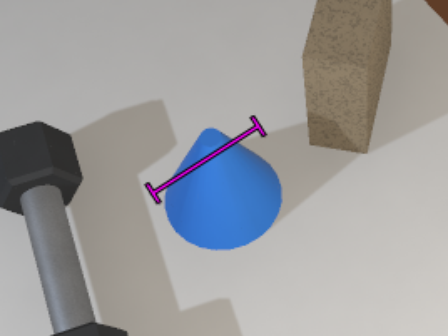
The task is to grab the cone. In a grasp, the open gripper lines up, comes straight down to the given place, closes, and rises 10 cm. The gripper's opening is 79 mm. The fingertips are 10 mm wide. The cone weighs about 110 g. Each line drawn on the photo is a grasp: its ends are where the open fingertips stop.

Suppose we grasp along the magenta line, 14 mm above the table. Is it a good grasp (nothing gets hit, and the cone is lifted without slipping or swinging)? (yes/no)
no
